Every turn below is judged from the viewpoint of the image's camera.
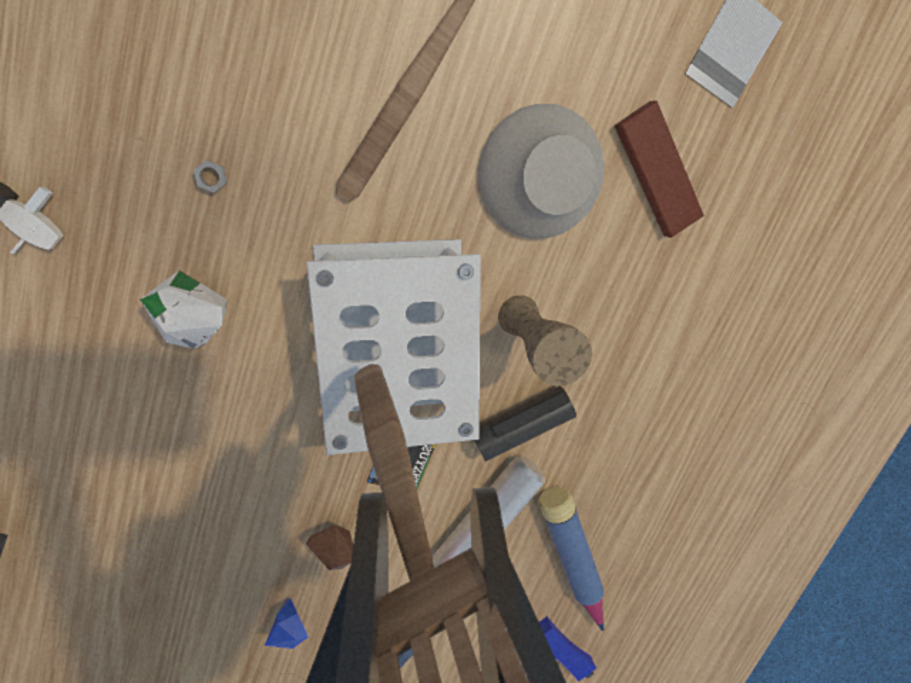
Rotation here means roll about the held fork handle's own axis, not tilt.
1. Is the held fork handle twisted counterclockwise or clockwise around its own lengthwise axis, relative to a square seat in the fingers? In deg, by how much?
Counterclockwise, 23 degrees
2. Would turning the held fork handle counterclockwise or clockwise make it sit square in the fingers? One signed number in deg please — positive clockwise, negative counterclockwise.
23
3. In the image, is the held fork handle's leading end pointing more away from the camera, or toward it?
Away
